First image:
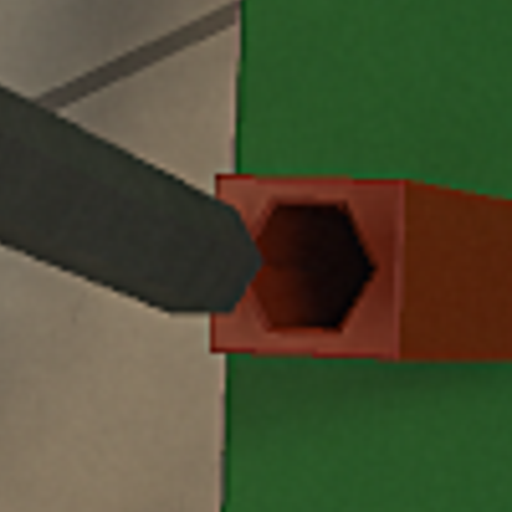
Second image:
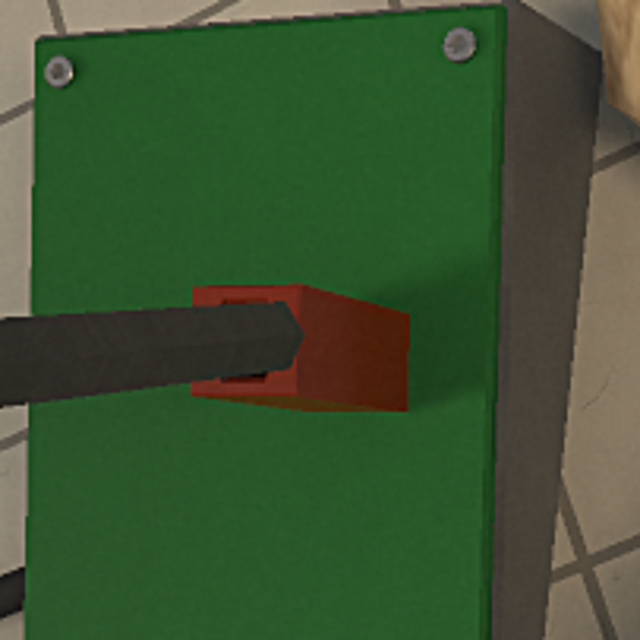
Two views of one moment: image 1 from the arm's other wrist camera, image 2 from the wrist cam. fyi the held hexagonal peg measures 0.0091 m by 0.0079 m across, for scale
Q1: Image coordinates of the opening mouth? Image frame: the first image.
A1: [304, 266]
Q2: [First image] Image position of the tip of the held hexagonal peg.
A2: [204, 262]
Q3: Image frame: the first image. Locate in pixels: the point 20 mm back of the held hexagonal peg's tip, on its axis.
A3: [93, 210]
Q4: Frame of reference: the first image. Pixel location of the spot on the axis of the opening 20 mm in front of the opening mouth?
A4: [201, 256]
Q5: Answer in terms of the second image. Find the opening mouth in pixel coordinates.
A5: [244, 340]
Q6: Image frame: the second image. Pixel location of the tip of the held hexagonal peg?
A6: [270, 336]
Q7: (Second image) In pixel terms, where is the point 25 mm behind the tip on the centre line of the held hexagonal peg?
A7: [161, 346]
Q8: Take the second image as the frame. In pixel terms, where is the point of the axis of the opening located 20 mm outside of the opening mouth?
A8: [159, 323]
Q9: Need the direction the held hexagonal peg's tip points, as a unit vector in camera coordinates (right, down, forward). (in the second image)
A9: [0.35, -0.16, 0.92]
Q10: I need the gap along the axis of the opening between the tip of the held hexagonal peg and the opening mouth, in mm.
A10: 4.8
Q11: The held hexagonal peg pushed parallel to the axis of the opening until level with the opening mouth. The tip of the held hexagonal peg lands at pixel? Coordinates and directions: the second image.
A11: [288, 339]
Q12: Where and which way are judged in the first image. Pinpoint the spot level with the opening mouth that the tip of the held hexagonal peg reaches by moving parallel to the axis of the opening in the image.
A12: [229, 264]
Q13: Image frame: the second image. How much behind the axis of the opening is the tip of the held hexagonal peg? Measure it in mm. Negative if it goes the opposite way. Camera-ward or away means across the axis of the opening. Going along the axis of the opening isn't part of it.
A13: -5.9
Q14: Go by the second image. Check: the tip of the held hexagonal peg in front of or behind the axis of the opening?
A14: In front
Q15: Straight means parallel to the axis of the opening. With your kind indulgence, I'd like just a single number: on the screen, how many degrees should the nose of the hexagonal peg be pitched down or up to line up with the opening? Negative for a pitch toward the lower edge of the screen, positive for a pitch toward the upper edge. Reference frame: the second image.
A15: -8°
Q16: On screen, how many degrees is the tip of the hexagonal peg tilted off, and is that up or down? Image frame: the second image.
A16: 8°, up
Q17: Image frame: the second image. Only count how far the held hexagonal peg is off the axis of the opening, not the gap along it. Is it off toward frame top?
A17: Yes
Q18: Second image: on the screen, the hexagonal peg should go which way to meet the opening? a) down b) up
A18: a
